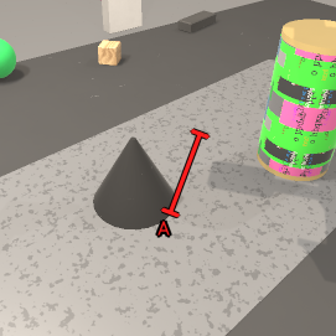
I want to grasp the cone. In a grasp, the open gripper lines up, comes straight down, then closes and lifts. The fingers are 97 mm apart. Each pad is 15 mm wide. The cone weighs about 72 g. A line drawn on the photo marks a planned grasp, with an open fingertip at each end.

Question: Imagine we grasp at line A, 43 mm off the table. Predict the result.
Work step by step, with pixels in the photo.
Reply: Open fingertips: [170, 212] and [199, 133]
Way in: clear.
Between the pads: nothing. They close 23 mm to the side of it.
Answer: The fingers miss it, and close on air.
